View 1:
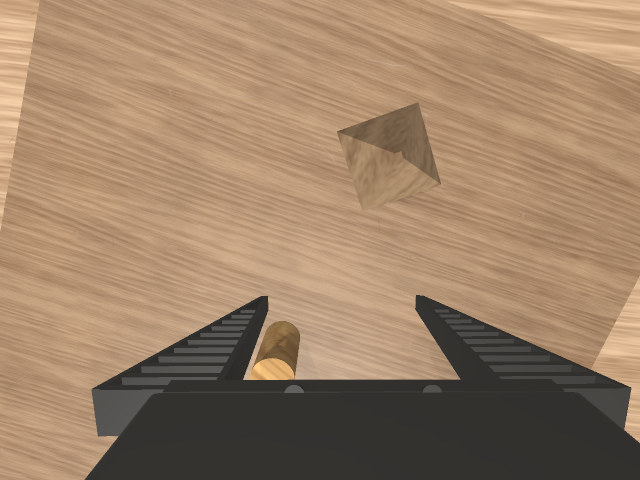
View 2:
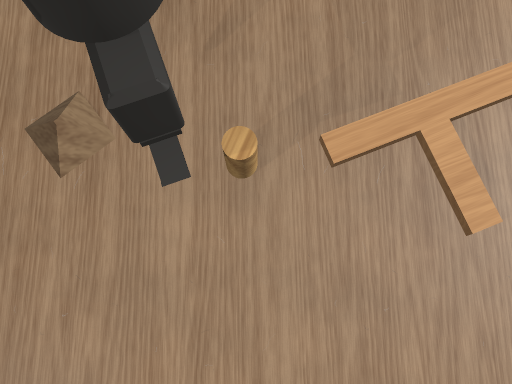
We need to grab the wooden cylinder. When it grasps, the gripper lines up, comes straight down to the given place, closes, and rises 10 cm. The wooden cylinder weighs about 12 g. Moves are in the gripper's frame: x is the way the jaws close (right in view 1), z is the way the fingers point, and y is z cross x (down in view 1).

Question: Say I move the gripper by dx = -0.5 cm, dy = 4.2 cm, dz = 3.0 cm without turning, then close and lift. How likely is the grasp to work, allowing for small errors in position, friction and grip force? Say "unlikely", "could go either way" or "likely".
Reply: unlikely
